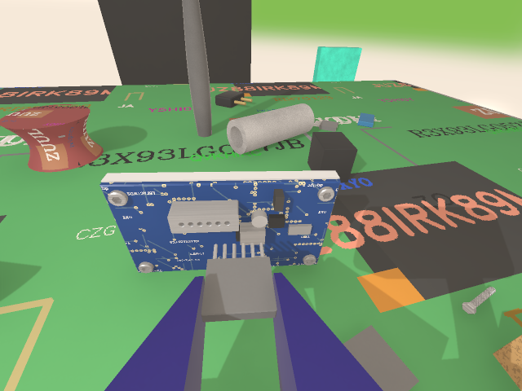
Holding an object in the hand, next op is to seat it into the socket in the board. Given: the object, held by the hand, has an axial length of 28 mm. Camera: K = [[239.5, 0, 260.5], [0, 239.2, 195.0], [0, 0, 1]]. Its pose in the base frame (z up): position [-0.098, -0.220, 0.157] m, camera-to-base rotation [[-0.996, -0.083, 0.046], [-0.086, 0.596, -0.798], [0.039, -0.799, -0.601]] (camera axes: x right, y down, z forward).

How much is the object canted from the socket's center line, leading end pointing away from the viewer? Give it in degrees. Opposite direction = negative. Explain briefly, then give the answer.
If it were straight, the object would be seen about 49° from end-on
It's seen about 49° from end-on
Its tail end leans 49 - 49 = 0°
Final answer: 0

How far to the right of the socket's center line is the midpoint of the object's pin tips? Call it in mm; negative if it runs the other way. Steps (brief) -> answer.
Leading end at (238, 244), socket at (204, 224)
Gap along the axis ≈ 6.0 mm
Pushed straight in, it lands at (238, 233)
Its miss has a component of 34.5 px to the right
Scale that way ≈ 2.54 px/mm
Offset = 34.5 / 2.54 = 13.6 mm
Final answer: 13.6

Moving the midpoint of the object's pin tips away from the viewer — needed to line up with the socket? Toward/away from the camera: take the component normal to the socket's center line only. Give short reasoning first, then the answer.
Leading end at (238, 244), socket at (204, 224)
Gap along the axis ≈ 6.0 mm
Pushed straight in, it lands at (238, 233)
Its miss has a component of 7.7 px away from the viewer
Scale that way ≈ 1.79 px/mm
Offset = 7.7 / 1.79 = 4.3 mm
Final answer: no

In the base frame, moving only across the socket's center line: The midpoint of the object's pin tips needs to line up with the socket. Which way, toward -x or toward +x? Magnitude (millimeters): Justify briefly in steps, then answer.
Move to the right ≈ -13.6 mm, along [-0.98, -0.17, -0.10]
Move away from the viewer ≈ -4.3 mm, along [0.10, 0.02, -0.99]
x: -13.6 × -0.98 + -4.3 × 0.1 = 12.9 mm
Final answer: 12.9 mm +x

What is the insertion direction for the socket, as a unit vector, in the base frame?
[0.17, -0.99, 0.00]

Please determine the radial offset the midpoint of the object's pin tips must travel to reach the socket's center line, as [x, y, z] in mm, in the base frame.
[12.9, 2.2, 5.7]

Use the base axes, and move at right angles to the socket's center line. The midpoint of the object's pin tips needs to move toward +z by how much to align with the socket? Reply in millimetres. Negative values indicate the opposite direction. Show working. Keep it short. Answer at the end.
Move to the right ≈ -13.6 mm, along [-0.98, -0.17, -0.10]
Move away from the viewer ≈ -4.3 mm, along [0.10, 0.02, -0.99]
z: -13.6 × -0.1 + -4.3 × -0.99 = 5.6 mm
Final answer: 5.6
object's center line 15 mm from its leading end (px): (239, 278)
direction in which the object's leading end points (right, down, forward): [-0.08, -0.60, 0.79]
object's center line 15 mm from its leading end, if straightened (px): (239, 278)
